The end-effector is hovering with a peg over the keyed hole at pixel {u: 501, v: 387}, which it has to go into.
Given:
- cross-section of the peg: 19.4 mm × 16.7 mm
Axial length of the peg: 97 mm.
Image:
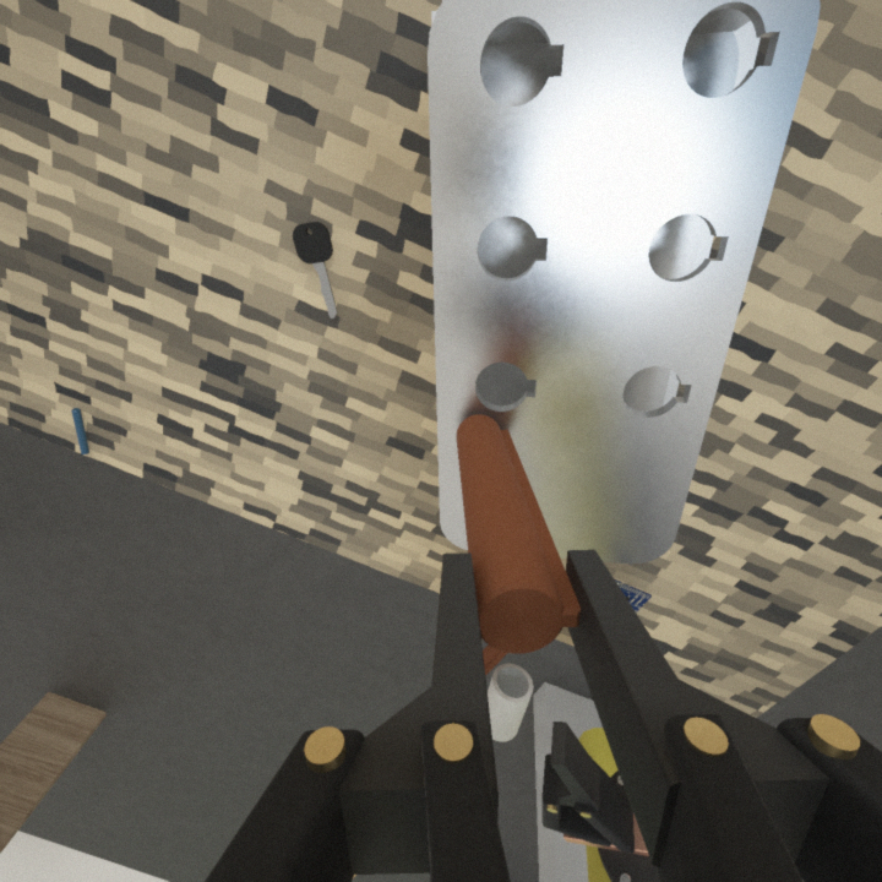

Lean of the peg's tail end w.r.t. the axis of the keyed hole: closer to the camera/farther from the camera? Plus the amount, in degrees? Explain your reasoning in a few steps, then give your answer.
Tip at (478, 435)
50 mm back along its center line: (492, 499)
If it were straight, that would be at (465, 517)
The difference has a component of 19.2 px closer to the camera
At about 2.89 px/mm, that's 19.2 / 2.89 = 6.6 mm
Its tail end leans asin(6.6 / 50) = 8° that way, so its tip points farther from the camera
Final answer: closer, 8 degrees
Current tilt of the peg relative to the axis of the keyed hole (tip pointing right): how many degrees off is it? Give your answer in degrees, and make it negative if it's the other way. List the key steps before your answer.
Tip at (478, 435)
50 mm back along its center line: (492, 499)
If it were straight, that would be at (465, 517)
The difference has a component of 24.8 px right
At about 3.59 px/mm, that's 24.8 / 3.59 = 6.9 mm
Its tail end leans asin(6.9 / 50) = 8° that way, so its tip points left
Final answer: -8
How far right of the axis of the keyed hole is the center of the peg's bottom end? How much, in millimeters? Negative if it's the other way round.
-6.5
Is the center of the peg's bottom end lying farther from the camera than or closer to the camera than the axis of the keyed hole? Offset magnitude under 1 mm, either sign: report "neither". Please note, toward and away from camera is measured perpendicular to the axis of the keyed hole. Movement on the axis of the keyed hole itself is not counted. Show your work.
Tip at (478, 435), keyed hole at (501, 387)
Gap along the axis ≈ 2.9 mm
Pushed straight in, it lands at (478, 431)
Its miss has a component of 46.2 px farther from the camera
Scale that way ≈ 2.46 px/mm
Offset = 46.2 / 2.46 = 18.8 mm
Final answer: farther
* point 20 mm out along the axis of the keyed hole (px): (499, 410)
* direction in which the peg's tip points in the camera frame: [-0.01, -0.37, 0.93]
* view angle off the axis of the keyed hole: 22 degrees
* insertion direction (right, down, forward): [0.14, -0.48, 0.87]
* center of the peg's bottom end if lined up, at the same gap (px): (501, 390)
